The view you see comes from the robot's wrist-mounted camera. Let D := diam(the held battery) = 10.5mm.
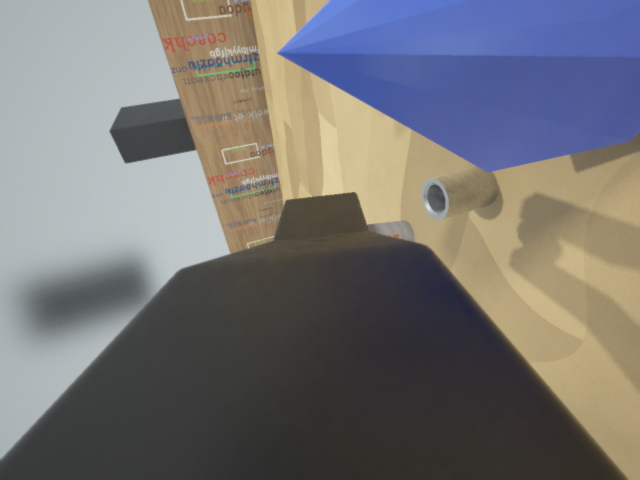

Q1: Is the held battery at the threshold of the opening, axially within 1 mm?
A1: no

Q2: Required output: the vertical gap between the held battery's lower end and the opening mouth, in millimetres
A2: 24.4

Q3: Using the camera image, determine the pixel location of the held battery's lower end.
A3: [406, 235]

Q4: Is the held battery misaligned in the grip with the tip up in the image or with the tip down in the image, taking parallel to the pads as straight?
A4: down

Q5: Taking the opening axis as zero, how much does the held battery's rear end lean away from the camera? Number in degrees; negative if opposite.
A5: -4

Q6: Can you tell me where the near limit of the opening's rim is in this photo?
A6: [442, 196]

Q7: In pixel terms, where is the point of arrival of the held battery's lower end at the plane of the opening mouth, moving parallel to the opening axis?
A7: [465, 217]

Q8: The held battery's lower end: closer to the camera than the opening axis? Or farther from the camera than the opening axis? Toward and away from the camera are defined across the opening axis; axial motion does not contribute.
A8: closer

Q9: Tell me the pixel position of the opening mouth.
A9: [434, 199]

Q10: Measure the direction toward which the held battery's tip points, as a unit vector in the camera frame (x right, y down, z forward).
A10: [0.95, -0.11, 0.30]
